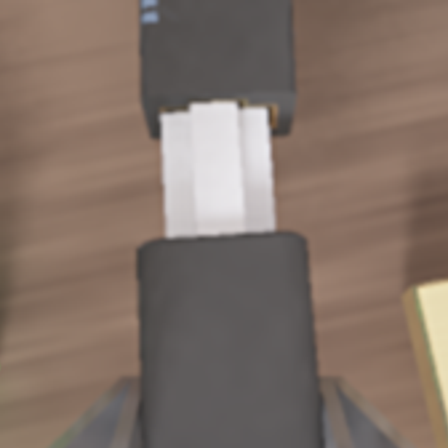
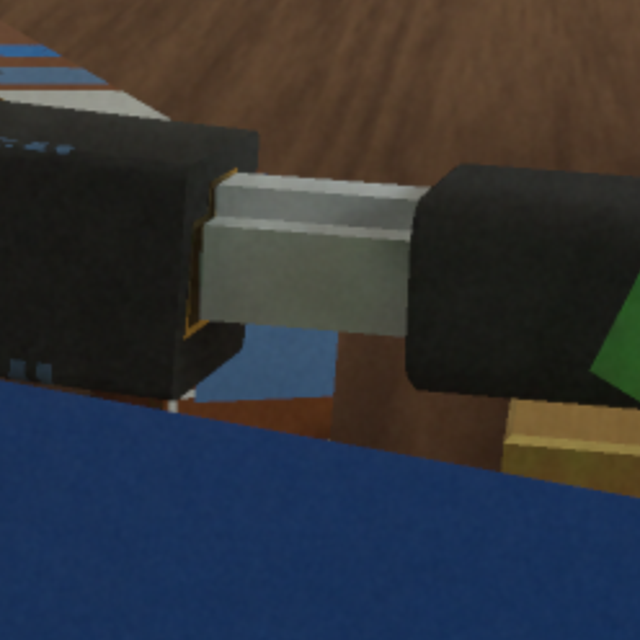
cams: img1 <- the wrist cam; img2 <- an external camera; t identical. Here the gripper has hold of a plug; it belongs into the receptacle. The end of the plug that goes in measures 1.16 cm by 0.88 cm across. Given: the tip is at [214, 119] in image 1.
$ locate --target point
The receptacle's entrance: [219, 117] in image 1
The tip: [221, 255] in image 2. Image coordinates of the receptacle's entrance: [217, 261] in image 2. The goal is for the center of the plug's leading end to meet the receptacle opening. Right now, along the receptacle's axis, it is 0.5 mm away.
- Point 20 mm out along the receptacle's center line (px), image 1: [223, 291]
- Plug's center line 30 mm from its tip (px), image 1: [230, 386]
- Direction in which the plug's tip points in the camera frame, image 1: [-0.06, -0.95, 0.31]
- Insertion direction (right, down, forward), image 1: [-0.03, -0.96, 0.28]
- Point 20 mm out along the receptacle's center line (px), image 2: [495, 297]
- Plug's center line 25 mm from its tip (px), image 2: [574, 284]
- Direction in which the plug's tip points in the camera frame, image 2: [-0.99, -0.07, 0.12]
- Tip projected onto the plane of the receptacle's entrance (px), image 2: [215, 254]
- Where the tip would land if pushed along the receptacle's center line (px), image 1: [214, 116]
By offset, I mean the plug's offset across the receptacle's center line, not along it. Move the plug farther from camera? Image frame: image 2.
Yes
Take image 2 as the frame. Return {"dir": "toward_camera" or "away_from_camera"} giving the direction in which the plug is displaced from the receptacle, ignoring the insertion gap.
{"dir": "toward_camera"}
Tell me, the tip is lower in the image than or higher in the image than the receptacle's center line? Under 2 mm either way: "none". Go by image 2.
none
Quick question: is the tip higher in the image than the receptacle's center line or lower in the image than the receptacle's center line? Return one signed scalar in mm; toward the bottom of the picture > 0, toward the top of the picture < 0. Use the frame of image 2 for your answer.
-0.5
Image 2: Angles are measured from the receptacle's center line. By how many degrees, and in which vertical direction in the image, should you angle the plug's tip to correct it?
2.5° up
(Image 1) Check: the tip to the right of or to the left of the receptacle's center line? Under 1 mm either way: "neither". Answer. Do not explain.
neither
